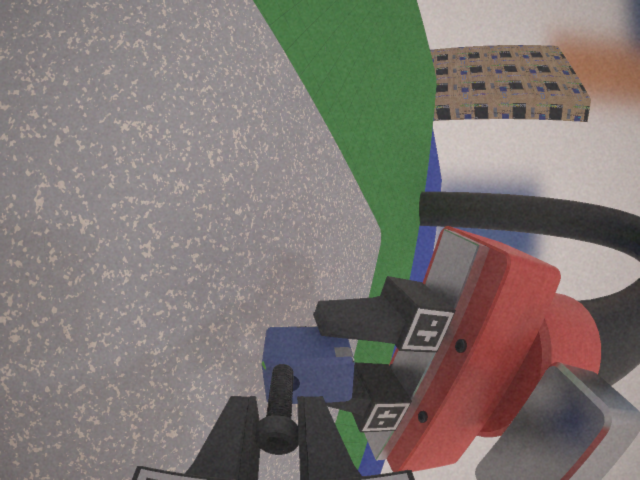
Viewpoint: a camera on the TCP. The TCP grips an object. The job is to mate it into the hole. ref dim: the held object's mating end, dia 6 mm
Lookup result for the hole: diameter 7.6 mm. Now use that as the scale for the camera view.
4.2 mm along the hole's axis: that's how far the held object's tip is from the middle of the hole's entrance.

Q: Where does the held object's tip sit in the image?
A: (283, 371)
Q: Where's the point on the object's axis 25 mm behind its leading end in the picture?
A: (276, 439)
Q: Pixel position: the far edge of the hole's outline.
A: (287, 392)
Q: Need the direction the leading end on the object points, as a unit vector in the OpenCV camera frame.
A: [-0.04, -0.24, 0.97]
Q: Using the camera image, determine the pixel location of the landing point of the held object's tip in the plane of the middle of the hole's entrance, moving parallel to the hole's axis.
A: (283, 362)
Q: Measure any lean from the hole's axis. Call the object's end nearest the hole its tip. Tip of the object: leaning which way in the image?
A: Right
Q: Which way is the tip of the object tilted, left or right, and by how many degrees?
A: Right, 2 degrees
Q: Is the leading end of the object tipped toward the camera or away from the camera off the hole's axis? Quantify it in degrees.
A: Away, 2 deg
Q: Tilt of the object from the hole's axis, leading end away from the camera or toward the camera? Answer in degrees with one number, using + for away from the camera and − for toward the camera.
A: 2
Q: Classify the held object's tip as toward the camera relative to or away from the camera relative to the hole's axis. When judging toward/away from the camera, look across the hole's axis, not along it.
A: Toward
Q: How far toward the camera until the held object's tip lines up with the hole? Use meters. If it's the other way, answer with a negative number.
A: -0.0083
